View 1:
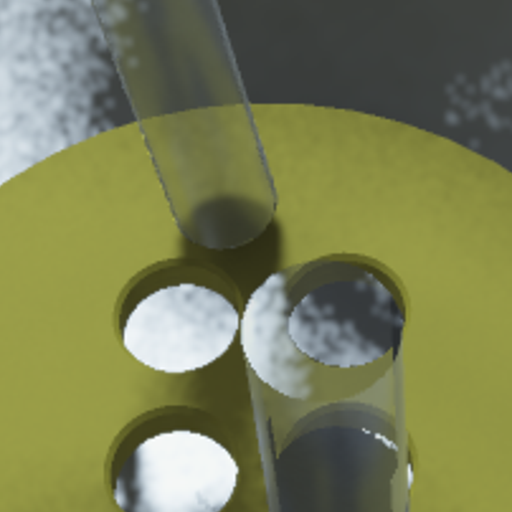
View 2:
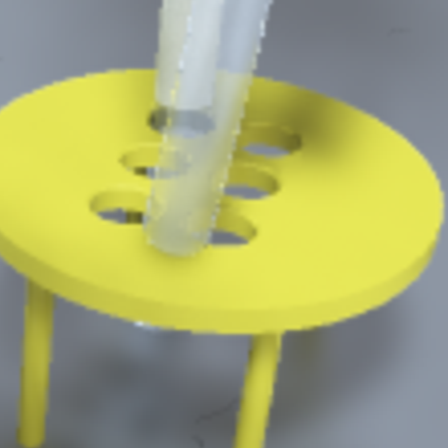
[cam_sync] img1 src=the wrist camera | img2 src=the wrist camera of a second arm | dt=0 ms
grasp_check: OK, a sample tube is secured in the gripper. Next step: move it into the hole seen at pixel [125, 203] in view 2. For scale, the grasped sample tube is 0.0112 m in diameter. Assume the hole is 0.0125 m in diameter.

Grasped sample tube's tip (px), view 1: (227, 209)
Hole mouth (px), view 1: (344, 309)
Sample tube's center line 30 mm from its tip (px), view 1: (162, 23)
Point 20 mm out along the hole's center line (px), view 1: (335, 203)
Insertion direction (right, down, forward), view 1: [0.10, 0.64, 0.76]
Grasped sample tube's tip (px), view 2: (175, 236)
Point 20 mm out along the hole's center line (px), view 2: (135, 101)
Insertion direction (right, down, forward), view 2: [-0.02, 0.93, 0.37]
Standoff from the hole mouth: 3 mm
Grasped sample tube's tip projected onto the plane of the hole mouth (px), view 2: (173, 250)
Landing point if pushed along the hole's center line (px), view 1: (229, 223)
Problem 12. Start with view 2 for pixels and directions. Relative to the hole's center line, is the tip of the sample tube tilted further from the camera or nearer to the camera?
Further
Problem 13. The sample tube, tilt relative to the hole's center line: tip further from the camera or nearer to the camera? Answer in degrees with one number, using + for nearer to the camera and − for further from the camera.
-5.4
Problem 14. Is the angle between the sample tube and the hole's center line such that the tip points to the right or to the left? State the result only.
Left
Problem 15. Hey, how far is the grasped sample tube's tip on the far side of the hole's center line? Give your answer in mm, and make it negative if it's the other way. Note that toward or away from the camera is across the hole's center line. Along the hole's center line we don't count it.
-14
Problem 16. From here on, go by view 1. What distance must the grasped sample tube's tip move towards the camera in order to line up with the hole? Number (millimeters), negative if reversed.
12
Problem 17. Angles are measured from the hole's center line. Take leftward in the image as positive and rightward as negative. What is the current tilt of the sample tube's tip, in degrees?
-6.7°
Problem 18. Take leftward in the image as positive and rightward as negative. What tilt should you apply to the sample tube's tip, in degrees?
6.7°
